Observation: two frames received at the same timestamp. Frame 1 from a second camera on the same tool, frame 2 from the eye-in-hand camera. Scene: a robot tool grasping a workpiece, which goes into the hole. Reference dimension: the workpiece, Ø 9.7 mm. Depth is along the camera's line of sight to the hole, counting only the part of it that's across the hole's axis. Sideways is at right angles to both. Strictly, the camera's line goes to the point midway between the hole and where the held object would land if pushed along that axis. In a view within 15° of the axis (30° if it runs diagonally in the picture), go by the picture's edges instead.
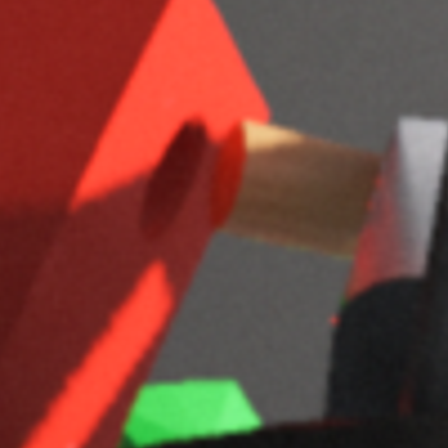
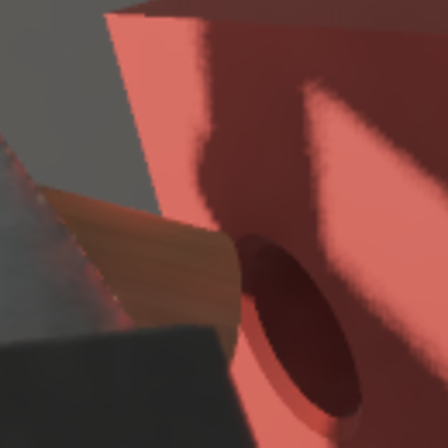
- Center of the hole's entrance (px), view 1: (173, 178)
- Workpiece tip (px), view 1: (226, 175)
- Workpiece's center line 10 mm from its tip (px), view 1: (335, 200)
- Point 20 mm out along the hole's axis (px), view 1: (396, 271)
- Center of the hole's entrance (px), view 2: (291, 334)
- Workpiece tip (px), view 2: (212, 314)
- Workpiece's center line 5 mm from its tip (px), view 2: (132, 292)
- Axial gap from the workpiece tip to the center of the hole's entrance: 3.5 mm
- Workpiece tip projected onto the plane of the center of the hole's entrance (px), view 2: (260, 296)
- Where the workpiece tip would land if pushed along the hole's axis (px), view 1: (189, 159)
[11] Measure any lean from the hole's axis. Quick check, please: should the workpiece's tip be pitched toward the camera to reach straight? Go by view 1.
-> No
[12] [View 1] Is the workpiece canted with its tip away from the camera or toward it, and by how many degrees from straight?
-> Tip toward the camera, 30°
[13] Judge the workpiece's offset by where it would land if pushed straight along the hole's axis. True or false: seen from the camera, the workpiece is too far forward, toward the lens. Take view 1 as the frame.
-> False
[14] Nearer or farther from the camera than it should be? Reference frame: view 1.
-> farther
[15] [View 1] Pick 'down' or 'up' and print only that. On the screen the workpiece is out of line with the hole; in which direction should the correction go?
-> down
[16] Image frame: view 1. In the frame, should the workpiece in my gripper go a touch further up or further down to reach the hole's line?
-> down
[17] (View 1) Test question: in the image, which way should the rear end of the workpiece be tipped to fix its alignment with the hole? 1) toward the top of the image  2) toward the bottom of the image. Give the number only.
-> 2
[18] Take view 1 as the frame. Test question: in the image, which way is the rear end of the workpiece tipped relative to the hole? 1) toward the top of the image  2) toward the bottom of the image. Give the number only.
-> 1
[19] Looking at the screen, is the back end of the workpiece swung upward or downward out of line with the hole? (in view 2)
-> upward
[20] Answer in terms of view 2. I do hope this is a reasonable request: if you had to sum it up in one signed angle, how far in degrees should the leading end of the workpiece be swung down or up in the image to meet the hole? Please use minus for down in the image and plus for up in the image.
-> +31°
